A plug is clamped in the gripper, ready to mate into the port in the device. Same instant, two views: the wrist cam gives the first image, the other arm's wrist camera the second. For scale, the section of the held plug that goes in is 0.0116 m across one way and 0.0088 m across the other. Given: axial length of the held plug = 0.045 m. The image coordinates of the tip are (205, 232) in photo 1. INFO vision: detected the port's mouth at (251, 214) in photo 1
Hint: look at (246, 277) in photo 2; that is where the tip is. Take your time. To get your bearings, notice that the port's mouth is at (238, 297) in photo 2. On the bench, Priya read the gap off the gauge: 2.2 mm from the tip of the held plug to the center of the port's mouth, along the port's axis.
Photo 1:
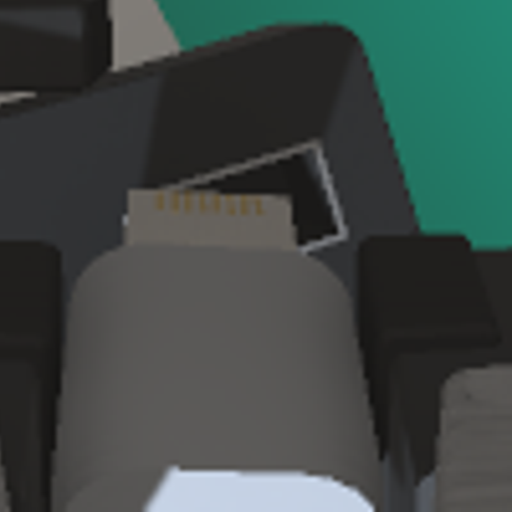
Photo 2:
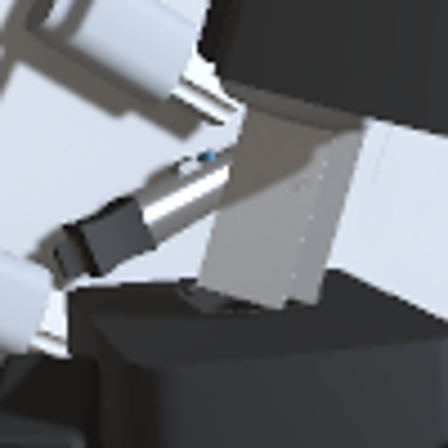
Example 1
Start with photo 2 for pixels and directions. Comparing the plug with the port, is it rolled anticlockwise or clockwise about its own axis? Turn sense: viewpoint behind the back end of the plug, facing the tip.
Clockwise
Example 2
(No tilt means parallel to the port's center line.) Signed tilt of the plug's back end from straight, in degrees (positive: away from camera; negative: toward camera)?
-10°
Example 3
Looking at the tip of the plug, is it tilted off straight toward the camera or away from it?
Away
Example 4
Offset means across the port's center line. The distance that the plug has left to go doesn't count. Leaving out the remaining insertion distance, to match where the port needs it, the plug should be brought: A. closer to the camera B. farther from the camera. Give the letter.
B
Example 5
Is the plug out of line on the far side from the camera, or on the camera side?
On the camera side, 4 mm.
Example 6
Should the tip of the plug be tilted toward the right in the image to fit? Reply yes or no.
yes
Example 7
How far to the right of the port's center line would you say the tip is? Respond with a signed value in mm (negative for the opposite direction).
1
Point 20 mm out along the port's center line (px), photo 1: (310, 239)
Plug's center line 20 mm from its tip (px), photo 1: (211, 354)
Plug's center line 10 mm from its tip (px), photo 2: (281, 158)
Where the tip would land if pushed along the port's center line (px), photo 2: (248, 305)
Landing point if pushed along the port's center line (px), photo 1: (200, 229)
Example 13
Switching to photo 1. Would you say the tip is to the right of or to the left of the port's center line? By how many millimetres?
4 mm left
